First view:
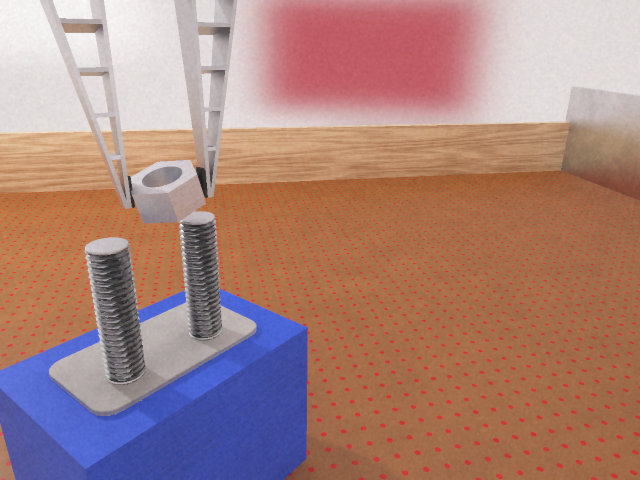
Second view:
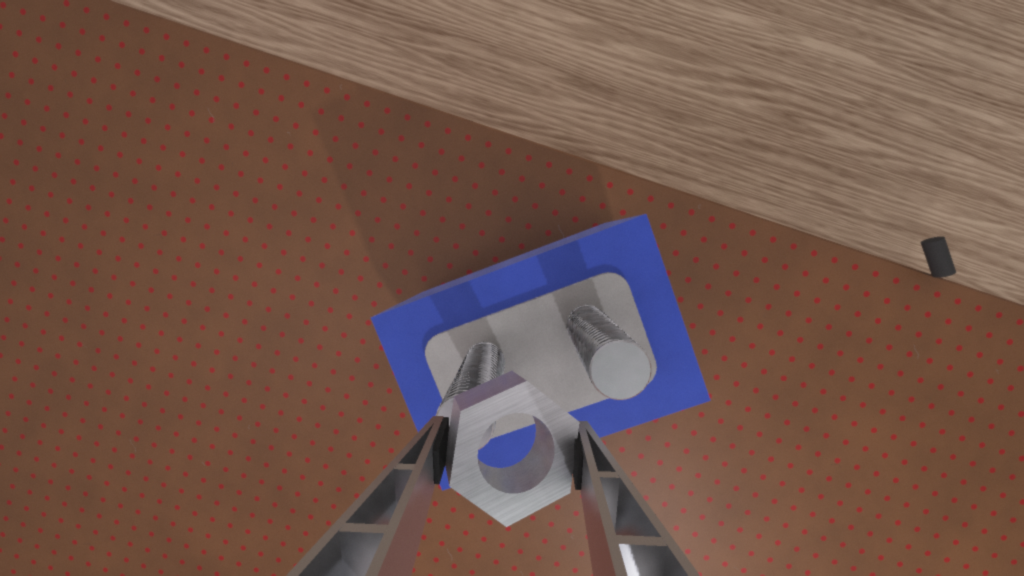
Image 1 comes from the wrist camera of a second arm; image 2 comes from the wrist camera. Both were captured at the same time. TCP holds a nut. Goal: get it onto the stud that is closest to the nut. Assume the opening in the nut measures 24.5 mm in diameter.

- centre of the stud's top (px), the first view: (197, 216)
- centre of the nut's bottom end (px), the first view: (172, 205)
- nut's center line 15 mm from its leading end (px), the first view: (165, 184)
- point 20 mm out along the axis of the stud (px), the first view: (194, 186)
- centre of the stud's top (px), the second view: (464, 425)
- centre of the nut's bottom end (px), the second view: (502, 432)
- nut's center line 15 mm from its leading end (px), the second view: (512, 447)
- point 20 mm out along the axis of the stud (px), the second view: (455, 451)
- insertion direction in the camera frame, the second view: [0.04, -0.11, 0.99]
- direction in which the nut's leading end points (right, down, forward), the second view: [-0.22, 0.04, 0.97]
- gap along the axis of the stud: 10.9 mm
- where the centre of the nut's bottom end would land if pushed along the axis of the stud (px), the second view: (504, 419)
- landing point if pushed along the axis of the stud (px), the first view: (174, 221)
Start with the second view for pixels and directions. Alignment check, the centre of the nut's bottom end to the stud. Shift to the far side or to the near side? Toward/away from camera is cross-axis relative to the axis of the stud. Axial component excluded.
far side
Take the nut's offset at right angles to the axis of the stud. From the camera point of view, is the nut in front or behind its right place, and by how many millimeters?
In front, 5.8 mm
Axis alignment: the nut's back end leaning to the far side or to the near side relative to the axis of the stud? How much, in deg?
12 degrees to the near side
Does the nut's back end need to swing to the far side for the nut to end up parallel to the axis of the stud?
yes
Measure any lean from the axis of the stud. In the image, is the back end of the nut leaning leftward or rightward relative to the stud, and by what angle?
Rightward, 13°
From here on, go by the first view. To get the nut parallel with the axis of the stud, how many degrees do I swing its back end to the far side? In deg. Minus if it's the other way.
12
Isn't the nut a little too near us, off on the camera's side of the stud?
Yes
